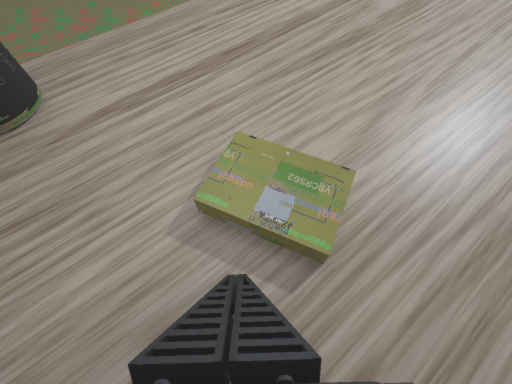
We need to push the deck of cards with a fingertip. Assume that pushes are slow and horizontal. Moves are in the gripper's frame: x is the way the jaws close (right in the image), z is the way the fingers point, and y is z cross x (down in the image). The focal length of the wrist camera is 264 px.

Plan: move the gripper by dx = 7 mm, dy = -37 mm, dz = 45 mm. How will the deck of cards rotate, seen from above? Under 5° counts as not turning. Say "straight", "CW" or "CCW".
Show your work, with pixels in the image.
The push goes from [237, 279] to [249, 183].
In the image, it goes mostly up.
The center of mass is at [276, 191].
The push's line passes left of the center of mass.
Pushing up, left of the center of mass, turns it clockwise.
Answer: CW
